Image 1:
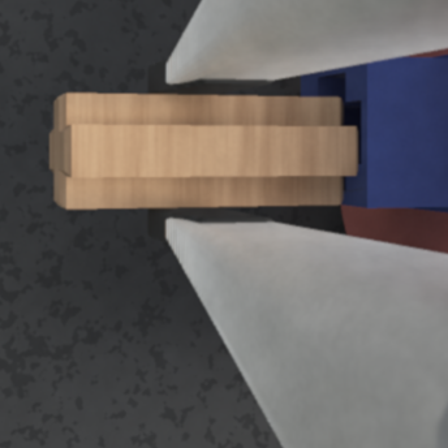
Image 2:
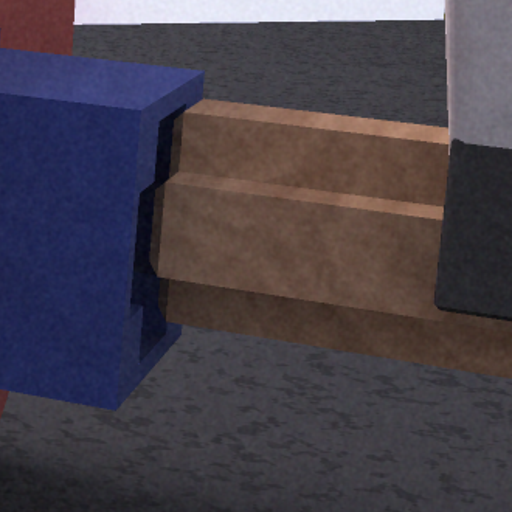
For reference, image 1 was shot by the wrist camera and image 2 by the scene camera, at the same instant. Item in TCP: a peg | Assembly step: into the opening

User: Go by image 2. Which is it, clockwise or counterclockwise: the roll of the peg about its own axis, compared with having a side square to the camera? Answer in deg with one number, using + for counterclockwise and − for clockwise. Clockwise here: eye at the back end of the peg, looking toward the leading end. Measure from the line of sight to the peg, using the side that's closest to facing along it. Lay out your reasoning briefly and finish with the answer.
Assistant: Across its leading end, its midline runs from (165, 297) to (181, 115)
Square to the camera, that would run from (161, 300) to (185, 114)
So it's rolled about 13° counterclockwise
Final answer: 13

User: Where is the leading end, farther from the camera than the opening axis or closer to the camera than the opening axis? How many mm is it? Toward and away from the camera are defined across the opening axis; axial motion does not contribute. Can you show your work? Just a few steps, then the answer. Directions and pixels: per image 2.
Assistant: Image 2: leading end at (173, 207), opening at (162, 231)
Image 1: leading end at (334, 151), opening at (331, 133)
Let g be the gap along the axis, d the offset away from image 2's camera, and s the offset downward in image 2
s ≈ -2.7 mm
In image 2 it looks 0.8 mm out along the axis: 0.98 g + 0.2 d = 0.8
In image 1 it looks 3.7 mm across the axis (down is positive): 0.98 d - 0.2 s = 3.7
Solving: g = 0.2 mm, d = 3.2 mm
Final answer: Farther, 3.2 mm
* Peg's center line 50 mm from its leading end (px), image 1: (105, 151)
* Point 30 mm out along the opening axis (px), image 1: (198, 132)
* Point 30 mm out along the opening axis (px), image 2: (465, 275)
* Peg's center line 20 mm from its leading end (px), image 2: (368, 234)
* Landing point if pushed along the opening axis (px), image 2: (172, 206)
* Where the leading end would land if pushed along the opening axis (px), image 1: (335, 151)

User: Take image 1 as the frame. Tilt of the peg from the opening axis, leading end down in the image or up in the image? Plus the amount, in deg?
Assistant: 0°
